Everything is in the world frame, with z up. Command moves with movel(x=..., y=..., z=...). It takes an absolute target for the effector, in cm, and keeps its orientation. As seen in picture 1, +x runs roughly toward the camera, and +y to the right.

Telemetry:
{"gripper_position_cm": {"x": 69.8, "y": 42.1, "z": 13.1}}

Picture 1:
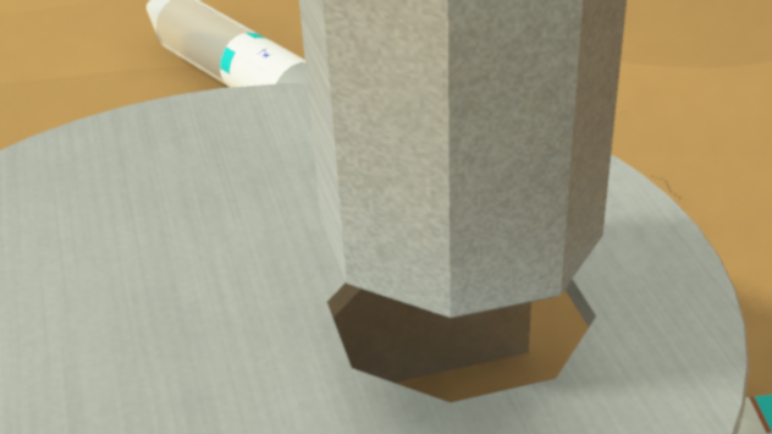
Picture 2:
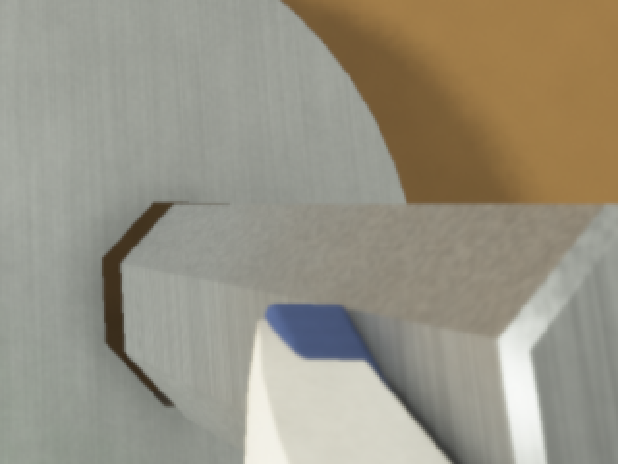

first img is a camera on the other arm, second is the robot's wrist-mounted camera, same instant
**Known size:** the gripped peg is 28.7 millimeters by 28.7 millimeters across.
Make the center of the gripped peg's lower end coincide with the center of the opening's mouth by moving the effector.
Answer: movel(x=69.8, y=42.1, z=12.1)
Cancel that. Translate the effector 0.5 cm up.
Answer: movel(x=69.8, y=42.1, z=13.6)
